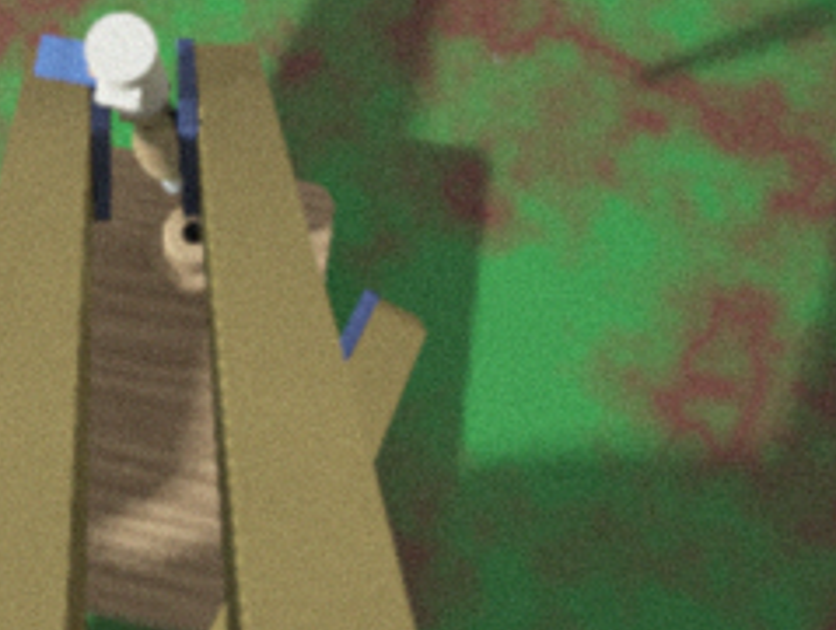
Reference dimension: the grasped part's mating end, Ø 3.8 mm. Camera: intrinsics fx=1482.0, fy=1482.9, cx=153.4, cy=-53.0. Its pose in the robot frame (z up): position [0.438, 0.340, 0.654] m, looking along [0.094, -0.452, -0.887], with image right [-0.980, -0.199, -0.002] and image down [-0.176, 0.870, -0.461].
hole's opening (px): [193, 232]
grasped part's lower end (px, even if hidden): [175, 179]
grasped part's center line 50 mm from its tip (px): [142, 99]
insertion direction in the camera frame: [0.00, 0.46, 0.89]
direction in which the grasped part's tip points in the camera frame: [0.09, 0.32, 0.94]
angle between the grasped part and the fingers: 49°
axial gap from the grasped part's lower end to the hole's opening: 24.5 mm
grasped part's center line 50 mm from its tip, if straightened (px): [180, 30]
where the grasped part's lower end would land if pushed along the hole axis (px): [174, 230]

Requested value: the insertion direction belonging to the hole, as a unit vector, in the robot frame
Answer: [0.00, 0.00, -1.00]

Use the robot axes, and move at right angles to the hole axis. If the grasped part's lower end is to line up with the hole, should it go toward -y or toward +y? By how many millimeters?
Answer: -y, 0.3 mm

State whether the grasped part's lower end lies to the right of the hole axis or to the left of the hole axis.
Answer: left

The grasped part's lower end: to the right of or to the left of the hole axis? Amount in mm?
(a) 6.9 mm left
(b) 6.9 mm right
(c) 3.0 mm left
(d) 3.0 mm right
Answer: c

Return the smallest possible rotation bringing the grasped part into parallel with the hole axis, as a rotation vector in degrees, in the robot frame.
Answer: [10, -3, 0]

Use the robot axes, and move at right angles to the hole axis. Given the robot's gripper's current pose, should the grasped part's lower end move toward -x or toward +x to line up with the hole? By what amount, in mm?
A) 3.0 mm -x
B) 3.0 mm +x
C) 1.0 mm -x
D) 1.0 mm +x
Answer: A

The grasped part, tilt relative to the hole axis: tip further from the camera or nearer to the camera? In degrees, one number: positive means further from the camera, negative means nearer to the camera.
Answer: 9

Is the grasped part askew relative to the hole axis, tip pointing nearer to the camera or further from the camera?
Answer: further
